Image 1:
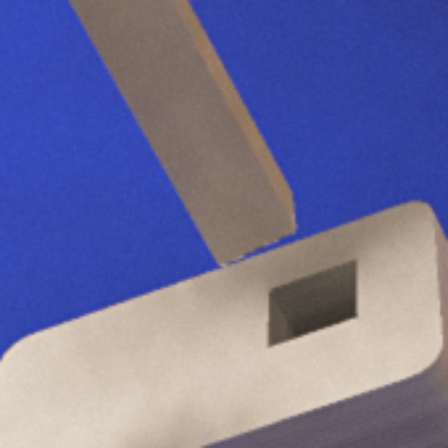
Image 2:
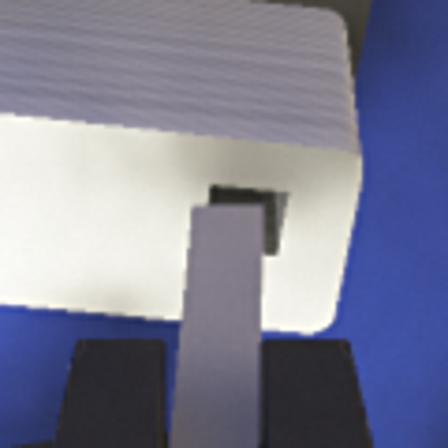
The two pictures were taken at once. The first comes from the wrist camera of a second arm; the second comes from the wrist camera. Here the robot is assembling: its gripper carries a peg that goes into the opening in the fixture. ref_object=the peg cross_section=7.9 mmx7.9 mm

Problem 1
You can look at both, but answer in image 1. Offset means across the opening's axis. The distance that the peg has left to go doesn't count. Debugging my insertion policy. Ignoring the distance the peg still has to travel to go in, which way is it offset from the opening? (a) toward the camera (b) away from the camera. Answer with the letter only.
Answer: b

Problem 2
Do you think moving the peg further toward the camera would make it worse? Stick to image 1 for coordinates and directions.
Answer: No

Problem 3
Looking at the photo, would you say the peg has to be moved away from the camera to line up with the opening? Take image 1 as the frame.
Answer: No

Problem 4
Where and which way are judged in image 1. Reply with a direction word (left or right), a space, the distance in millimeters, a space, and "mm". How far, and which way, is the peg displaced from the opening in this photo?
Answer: left 1.4 mm

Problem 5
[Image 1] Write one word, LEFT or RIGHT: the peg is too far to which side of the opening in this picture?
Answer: LEFT

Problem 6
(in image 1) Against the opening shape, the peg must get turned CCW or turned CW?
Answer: CW

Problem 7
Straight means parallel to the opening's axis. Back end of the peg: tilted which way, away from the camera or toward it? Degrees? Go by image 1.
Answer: Away from the camera, 6°

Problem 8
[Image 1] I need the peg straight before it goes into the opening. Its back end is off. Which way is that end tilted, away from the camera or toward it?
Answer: Away from the camera.
